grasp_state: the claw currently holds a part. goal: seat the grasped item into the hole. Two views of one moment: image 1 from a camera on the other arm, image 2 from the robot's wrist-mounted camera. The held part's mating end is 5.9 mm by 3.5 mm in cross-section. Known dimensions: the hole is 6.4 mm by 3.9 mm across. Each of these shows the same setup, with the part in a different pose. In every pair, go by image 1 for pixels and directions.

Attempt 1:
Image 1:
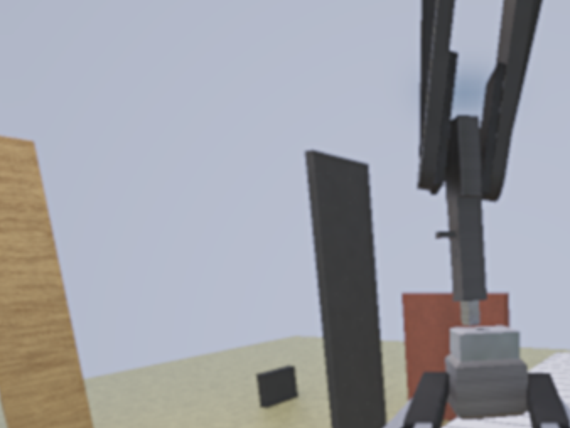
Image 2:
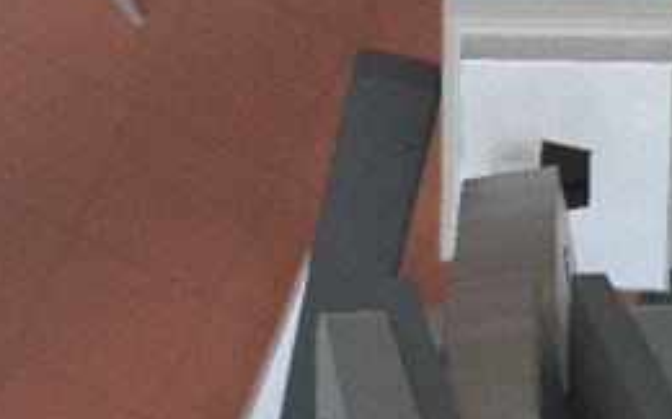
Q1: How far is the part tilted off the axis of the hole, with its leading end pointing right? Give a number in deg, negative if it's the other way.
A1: 2
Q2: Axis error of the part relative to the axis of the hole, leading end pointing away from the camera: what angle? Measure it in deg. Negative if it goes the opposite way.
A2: 2
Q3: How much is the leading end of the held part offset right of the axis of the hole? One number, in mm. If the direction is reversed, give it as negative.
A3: -3.3
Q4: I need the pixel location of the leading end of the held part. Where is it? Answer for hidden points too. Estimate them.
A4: (471, 324)
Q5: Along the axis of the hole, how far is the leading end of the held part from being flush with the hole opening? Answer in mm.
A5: 1.4 mm

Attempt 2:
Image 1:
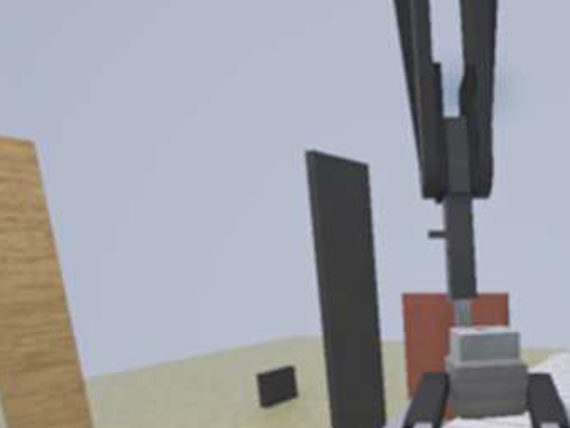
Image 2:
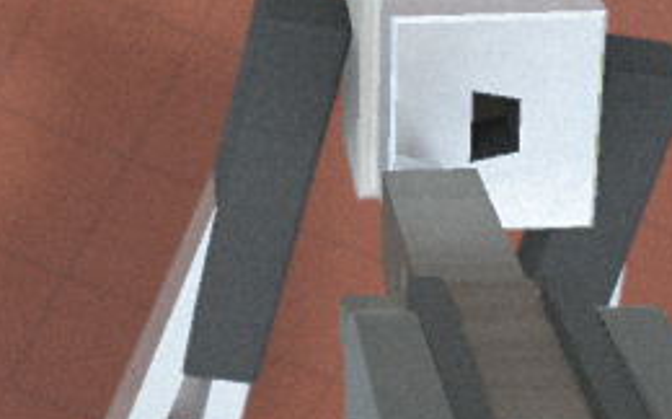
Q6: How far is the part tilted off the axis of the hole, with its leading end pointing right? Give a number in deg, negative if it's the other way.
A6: 1
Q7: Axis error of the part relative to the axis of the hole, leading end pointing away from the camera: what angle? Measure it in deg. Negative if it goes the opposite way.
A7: -7
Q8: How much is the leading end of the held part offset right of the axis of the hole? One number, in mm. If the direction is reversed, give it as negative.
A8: -5.4
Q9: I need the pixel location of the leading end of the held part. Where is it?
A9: (463, 325)
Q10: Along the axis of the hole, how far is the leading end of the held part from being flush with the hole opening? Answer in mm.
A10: 1.6 mm
